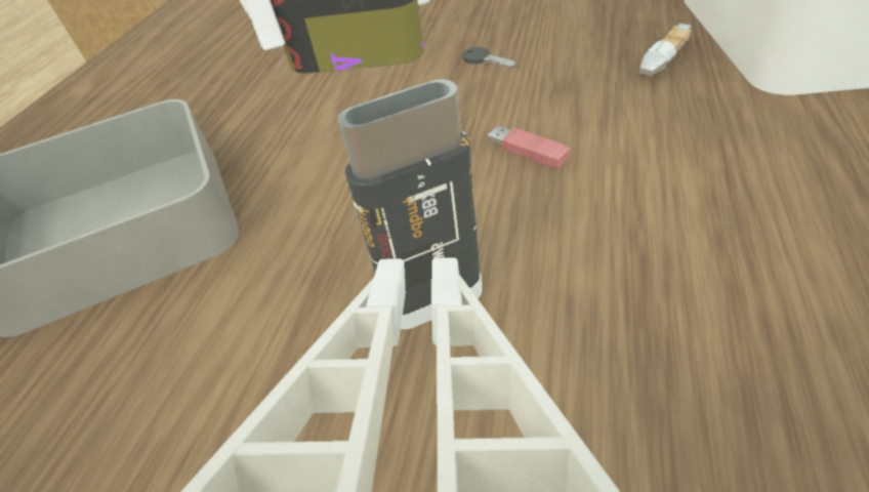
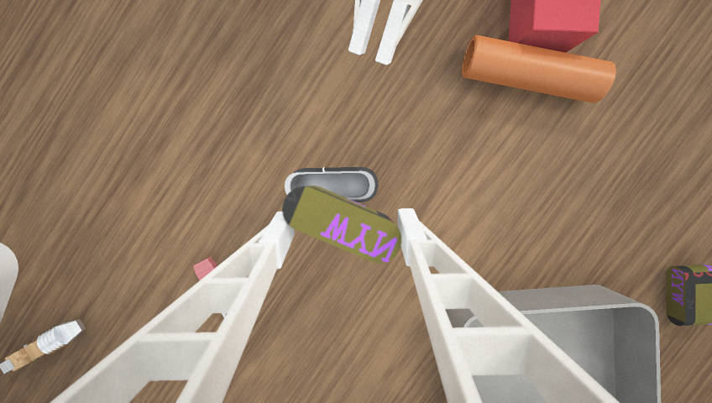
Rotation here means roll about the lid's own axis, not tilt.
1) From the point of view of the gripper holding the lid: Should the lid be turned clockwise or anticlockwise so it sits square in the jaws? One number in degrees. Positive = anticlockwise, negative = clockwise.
24
